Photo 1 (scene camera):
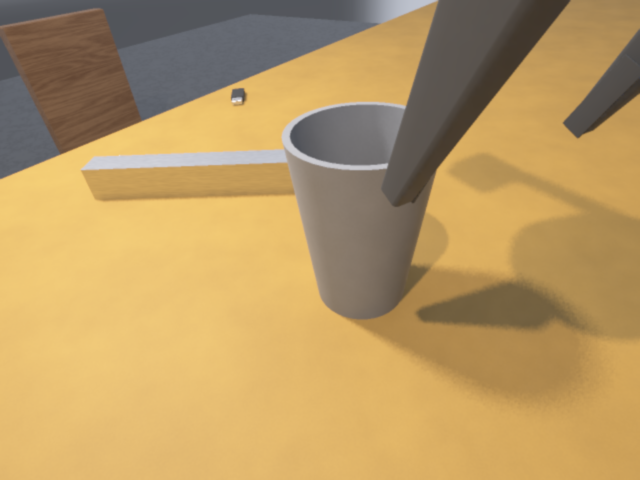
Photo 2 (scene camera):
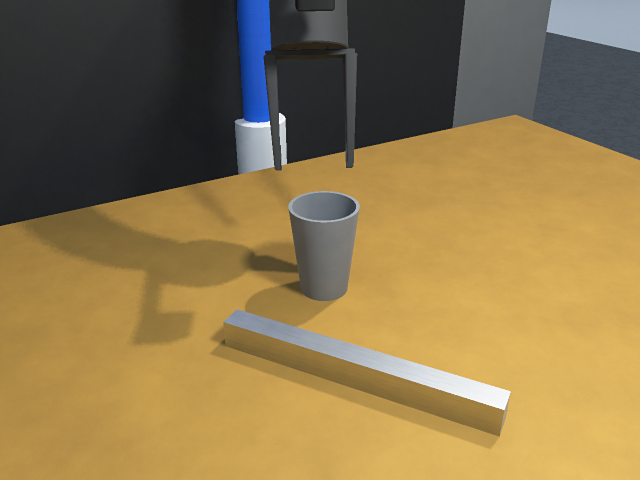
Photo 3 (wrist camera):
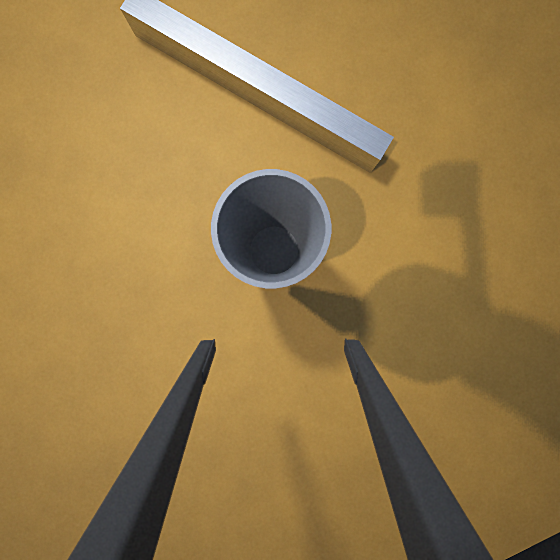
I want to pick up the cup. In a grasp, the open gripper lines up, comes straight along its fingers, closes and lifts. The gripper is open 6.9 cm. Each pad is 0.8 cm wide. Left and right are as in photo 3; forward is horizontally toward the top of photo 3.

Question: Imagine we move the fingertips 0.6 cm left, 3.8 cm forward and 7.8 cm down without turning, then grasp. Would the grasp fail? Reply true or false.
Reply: true

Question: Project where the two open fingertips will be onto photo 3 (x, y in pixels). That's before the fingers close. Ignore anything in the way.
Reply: [229, 279] and [315, 279]

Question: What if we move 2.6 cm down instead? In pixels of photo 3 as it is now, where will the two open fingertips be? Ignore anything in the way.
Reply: [224, 337] and [335, 337]

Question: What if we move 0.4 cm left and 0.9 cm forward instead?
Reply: [208, 327] and [336, 327]

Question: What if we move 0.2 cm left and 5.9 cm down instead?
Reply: [229, 330] and [324, 330]

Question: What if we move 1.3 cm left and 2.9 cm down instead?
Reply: [204, 336] and [314, 336]
